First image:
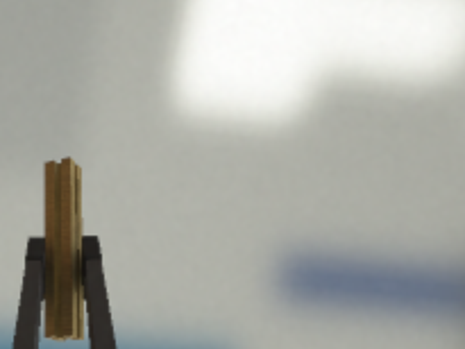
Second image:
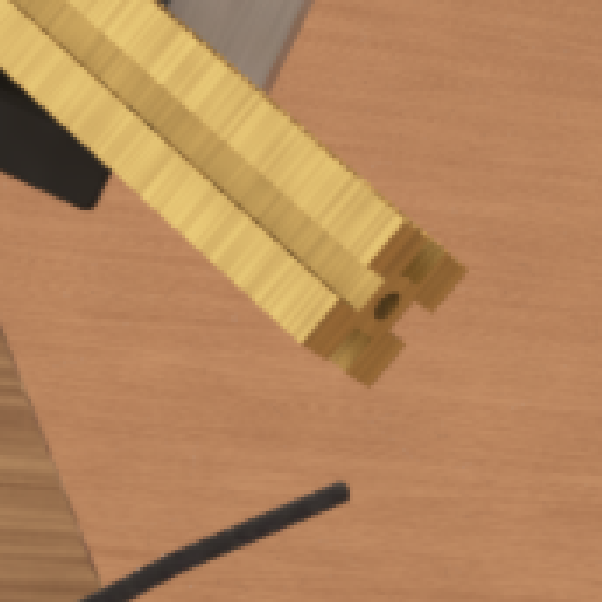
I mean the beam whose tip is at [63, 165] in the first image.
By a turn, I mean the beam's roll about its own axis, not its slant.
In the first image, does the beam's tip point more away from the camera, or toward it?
Away
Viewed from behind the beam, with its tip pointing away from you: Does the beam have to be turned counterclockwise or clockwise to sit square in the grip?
Clockwise
